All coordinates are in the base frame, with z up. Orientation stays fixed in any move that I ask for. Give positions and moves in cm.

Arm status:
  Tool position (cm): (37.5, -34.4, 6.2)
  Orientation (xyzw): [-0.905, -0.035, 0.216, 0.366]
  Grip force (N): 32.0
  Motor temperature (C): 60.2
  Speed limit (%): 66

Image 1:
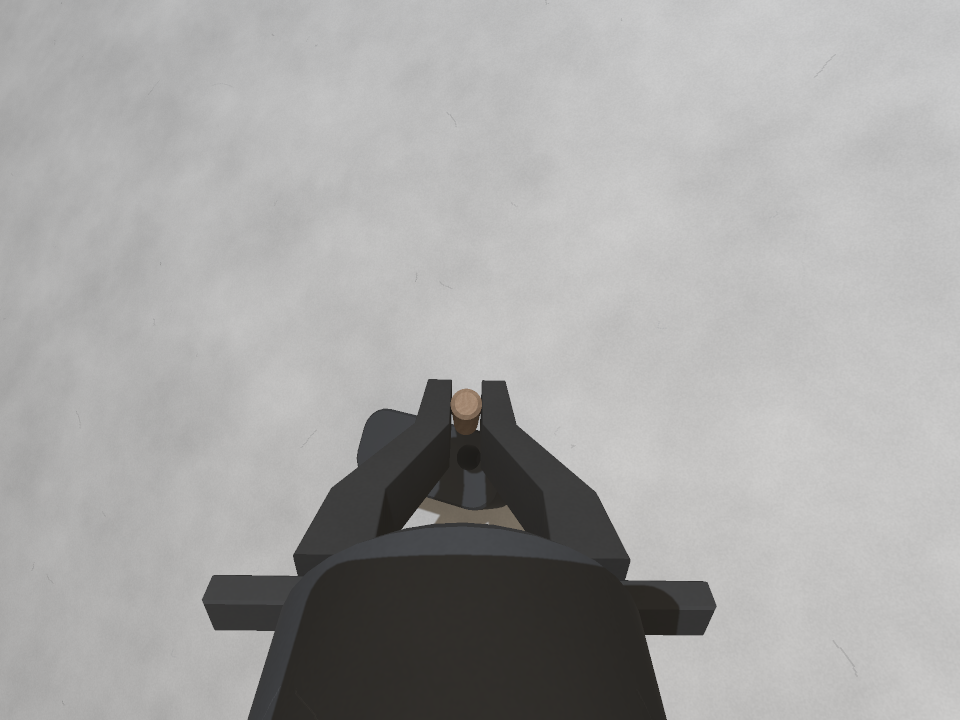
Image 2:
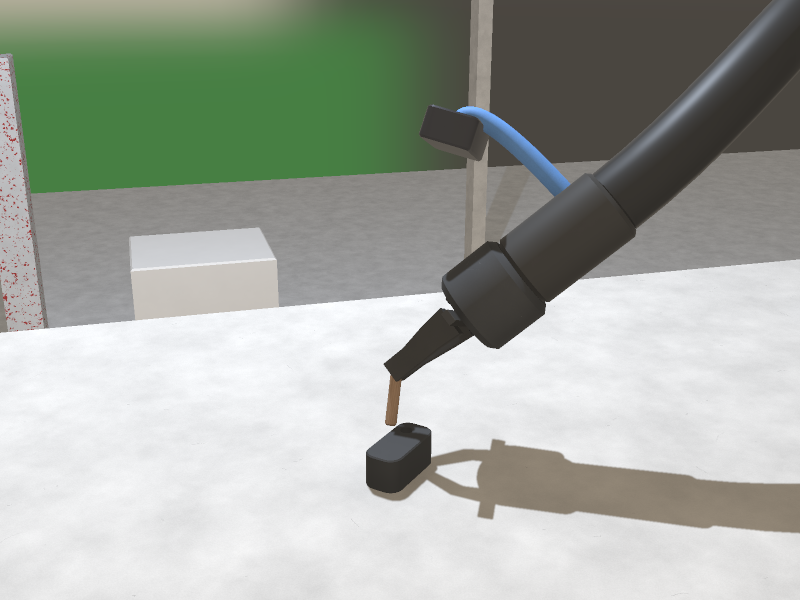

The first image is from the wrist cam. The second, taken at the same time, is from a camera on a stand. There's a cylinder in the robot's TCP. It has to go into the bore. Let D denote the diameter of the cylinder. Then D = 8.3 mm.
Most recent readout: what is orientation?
[-0.905, -0.035, 0.216, 0.366]
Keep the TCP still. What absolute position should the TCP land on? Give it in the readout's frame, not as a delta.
(37.5, -34.4, 6.2)
